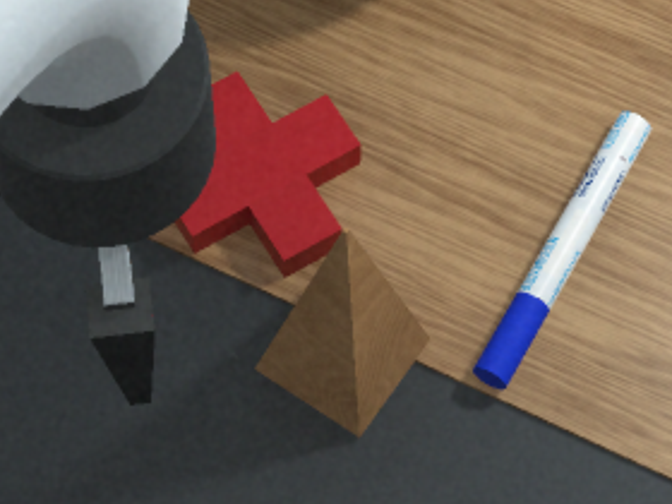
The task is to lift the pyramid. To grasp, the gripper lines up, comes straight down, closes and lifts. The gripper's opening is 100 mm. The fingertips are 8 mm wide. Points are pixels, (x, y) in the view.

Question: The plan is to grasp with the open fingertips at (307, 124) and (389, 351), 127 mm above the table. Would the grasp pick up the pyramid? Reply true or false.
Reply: true
